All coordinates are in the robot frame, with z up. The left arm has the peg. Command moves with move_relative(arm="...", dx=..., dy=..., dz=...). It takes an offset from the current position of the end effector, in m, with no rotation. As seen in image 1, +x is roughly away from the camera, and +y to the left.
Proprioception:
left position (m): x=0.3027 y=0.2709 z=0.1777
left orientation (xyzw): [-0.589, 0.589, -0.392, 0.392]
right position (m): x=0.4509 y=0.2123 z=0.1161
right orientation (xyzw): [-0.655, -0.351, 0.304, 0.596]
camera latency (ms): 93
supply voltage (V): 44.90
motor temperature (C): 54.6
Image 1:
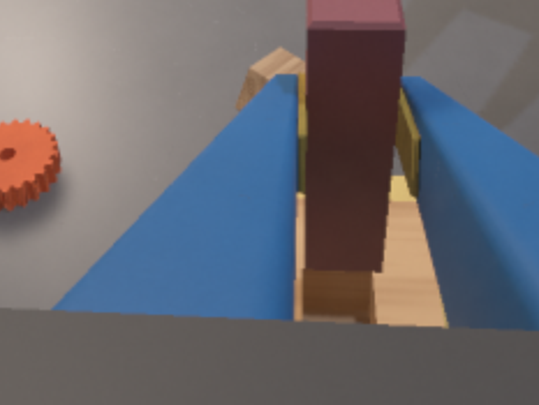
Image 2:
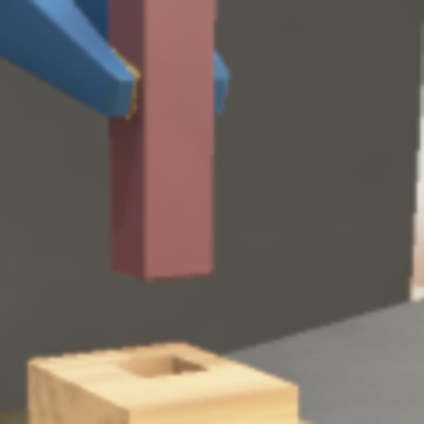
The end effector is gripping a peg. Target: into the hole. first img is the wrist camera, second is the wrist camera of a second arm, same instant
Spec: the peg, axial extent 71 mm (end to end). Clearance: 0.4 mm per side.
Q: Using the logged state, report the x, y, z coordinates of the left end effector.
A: x=0.3027 y=0.2709 z=0.1777
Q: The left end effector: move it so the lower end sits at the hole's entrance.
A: move_relative(arm="left", dx=-0.0003, dy=0.0000, dz=-0.0228)
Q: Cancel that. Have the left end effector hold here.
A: move_relative(arm="left", dx=0.0000, dy=0.0000, dz=0.0000)
